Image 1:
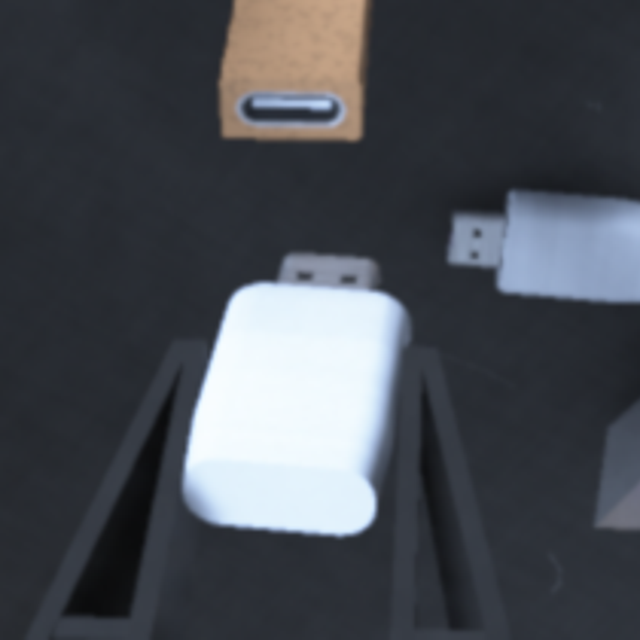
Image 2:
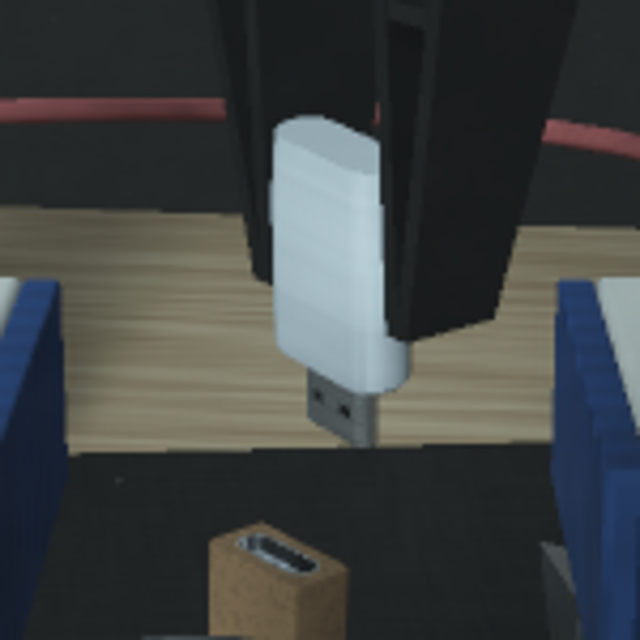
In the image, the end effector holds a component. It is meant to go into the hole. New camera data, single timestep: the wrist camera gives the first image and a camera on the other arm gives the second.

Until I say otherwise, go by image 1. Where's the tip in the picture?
[332, 267]
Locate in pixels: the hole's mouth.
[290, 109]
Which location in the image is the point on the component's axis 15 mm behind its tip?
[305, 380]
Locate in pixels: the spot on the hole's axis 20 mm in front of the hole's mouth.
[269, 267]
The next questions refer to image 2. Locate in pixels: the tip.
[342, 430]
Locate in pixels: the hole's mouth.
[278, 554]
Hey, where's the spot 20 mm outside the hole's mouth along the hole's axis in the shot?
[283, 340]
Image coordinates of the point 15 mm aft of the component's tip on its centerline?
[341, 281]
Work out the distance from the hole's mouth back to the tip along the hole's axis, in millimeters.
8 mm
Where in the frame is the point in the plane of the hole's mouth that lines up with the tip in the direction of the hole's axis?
[340, 509]
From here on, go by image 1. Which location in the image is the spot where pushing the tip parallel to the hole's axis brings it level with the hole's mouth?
[337, 208]
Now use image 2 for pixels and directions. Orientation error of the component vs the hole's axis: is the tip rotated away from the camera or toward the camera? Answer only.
away
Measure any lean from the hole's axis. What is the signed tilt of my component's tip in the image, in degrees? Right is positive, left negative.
2°
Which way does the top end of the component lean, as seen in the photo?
Left
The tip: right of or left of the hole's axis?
right
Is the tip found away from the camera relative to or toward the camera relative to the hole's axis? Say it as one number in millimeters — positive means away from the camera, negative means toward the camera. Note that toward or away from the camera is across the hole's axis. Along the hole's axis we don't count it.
+10
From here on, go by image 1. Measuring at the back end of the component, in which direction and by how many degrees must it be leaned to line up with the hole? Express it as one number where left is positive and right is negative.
-5°
